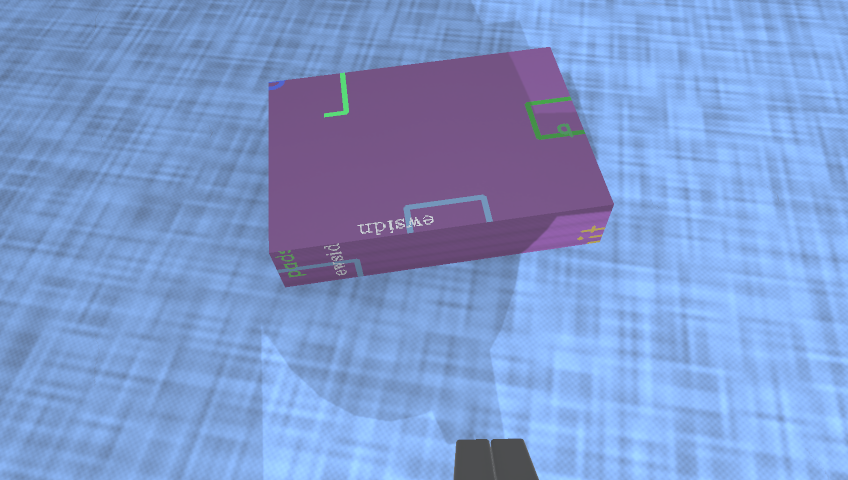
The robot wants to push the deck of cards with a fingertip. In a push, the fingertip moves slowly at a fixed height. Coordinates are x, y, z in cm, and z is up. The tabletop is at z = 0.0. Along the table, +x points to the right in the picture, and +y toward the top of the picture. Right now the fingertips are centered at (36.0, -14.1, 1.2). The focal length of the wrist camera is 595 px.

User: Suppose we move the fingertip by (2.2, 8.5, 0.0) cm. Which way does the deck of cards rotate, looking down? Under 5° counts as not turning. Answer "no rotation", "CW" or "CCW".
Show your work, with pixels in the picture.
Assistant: The push goes from (490, 471) to (549, 149).
In the picture, it goes mostly up.
The center of mass is at (426, 158). Projected to the push's height, it's at (426, 149).
The push's line passes right of the center of mass.
Pushing up, right of the center of mass, turns it counterclockwise.
Answer: CCW

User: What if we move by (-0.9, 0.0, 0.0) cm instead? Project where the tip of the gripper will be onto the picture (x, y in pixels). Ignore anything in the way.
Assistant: (446, 472)
